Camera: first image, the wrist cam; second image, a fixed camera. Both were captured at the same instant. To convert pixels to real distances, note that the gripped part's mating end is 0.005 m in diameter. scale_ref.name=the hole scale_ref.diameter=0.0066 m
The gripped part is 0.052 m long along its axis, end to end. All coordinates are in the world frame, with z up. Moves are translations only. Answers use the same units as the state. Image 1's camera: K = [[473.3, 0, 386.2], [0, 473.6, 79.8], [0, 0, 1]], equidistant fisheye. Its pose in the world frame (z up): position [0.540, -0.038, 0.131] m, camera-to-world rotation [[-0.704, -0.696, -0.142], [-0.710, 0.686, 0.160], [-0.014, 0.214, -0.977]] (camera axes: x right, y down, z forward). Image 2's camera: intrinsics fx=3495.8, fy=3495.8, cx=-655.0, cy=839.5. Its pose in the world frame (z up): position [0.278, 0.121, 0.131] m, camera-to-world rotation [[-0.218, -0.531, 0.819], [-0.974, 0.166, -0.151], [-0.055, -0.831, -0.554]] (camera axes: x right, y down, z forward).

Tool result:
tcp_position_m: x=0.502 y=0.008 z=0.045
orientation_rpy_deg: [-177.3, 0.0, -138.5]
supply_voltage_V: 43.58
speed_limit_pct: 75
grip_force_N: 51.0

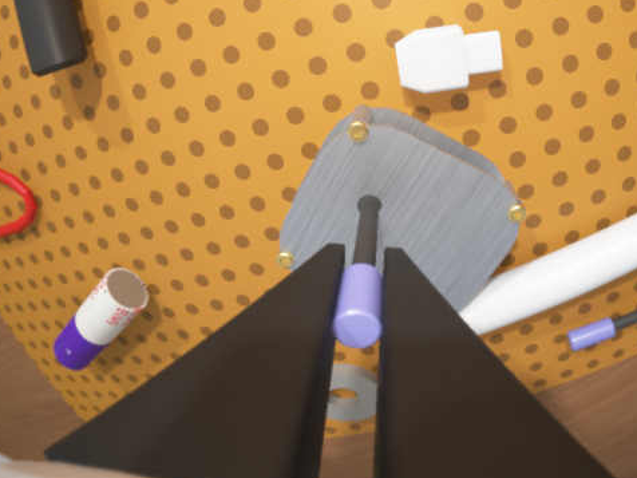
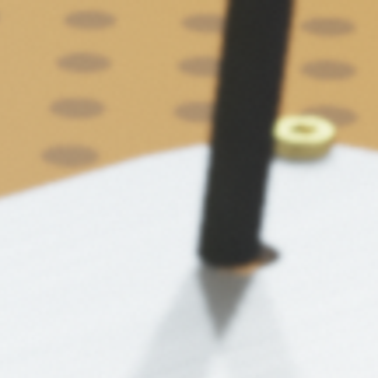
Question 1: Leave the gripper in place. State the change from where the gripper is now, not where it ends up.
x=0.000 y=0.000 z=0.000
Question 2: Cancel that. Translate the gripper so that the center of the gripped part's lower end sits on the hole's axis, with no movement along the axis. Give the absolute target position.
x=0.504 y=0.006 z=0.045
